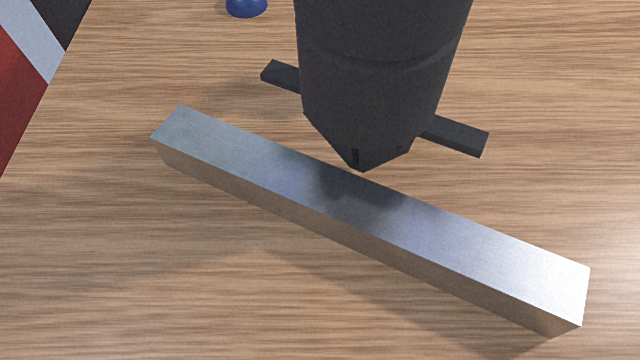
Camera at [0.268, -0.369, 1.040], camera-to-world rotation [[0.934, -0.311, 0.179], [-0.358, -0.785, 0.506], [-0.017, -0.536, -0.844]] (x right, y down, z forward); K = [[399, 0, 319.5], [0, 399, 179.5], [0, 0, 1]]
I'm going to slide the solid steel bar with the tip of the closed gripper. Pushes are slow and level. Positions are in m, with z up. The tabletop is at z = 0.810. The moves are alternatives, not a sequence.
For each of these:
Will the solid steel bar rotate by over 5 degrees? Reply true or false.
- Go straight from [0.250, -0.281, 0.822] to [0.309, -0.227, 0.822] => true
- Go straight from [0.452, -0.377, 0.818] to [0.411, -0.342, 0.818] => false
